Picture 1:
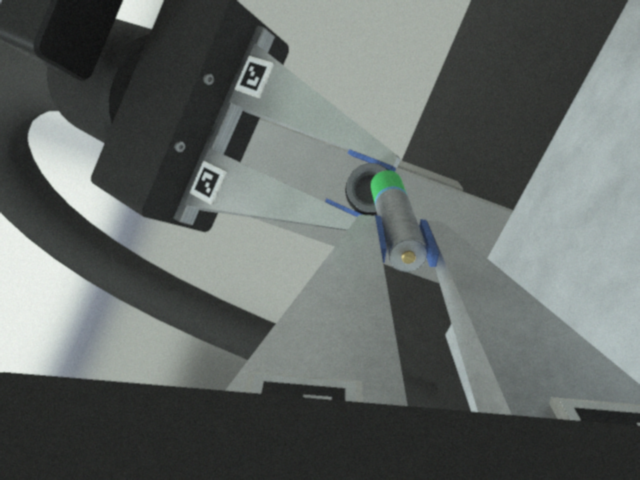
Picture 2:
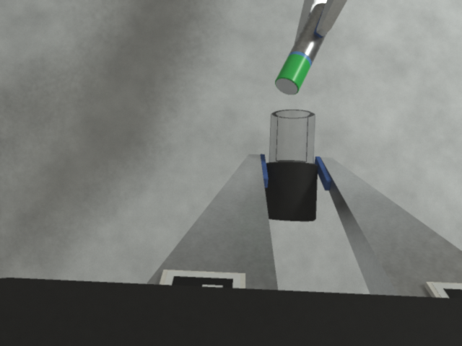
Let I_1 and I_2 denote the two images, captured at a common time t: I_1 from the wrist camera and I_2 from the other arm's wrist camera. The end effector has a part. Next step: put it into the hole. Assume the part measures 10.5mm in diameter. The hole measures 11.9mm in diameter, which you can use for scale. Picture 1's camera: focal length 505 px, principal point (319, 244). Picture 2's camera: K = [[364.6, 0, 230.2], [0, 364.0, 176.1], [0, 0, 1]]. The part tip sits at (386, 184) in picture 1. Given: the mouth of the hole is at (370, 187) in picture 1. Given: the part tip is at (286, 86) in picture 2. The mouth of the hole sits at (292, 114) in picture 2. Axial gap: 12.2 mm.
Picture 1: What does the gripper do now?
Tilt the part's back end 6° left and 29° up in the image, pivoting on its tip. Move the part 5.3 mm left. Then slide it straight in.
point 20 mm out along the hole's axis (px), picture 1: (370, 183)
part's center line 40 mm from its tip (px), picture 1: (405, 247)
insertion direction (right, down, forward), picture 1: [0.10, -0.05, 0.99]
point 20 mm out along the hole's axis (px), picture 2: (294, 64)
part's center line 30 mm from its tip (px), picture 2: (313, 34)
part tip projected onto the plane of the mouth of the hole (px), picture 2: (285, 116)
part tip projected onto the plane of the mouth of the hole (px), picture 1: (385, 186)
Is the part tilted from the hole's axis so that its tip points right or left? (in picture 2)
left
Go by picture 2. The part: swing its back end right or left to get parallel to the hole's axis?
left
